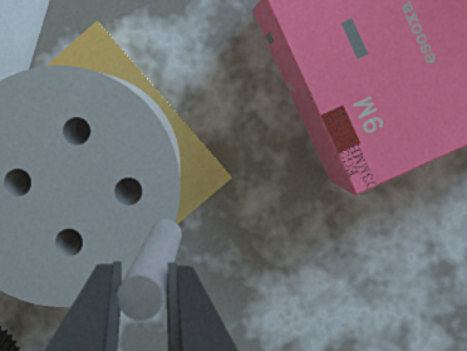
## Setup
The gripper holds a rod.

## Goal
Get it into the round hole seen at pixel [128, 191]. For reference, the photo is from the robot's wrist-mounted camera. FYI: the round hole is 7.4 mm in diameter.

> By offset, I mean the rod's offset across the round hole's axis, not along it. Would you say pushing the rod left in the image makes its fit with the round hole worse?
No
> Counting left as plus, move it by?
10.5 mm
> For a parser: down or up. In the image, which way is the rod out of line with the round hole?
down
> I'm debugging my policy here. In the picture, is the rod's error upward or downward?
Downward
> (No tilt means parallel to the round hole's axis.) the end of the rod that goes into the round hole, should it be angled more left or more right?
left
